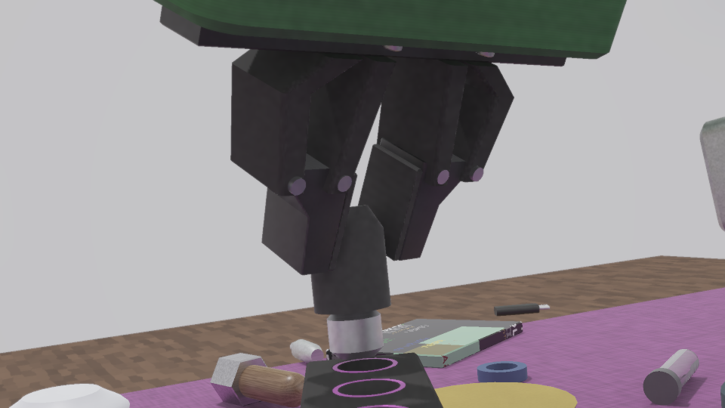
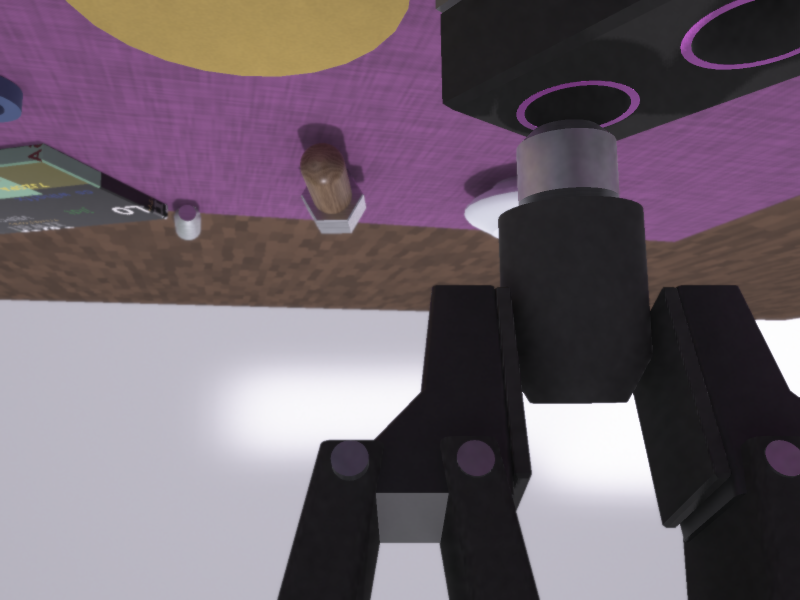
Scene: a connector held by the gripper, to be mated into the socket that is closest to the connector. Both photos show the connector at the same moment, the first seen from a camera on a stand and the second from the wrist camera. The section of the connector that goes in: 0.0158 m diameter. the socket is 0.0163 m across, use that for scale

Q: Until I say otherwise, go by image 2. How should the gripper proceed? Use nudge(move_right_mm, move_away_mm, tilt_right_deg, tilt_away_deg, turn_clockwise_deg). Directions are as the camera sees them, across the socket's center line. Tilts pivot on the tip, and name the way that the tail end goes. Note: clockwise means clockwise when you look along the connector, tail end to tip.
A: nudge(2.1, -3.8, 0, -1, 0)

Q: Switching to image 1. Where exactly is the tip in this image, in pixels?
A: (357, 355)

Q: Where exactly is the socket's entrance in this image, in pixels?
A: (365, 365)

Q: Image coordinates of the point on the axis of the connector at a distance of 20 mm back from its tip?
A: (350, 288)

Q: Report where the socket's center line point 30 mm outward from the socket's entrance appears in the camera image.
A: (356, 261)

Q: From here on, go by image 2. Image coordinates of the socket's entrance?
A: (576, 109)

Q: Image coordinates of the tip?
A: (564, 132)

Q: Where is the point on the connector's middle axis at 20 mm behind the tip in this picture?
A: (570, 252)

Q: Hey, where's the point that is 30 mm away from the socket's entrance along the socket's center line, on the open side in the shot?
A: (587, 296)

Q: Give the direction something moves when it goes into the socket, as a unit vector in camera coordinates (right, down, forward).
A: [-0.01, -0.99, 0.16]

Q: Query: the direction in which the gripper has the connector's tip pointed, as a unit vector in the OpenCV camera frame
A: [-0.01, -0.99, 0.14]

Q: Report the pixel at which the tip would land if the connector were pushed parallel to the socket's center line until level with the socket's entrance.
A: (564, 120)

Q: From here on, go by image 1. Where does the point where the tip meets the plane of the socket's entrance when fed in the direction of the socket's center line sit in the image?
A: (358, 363)
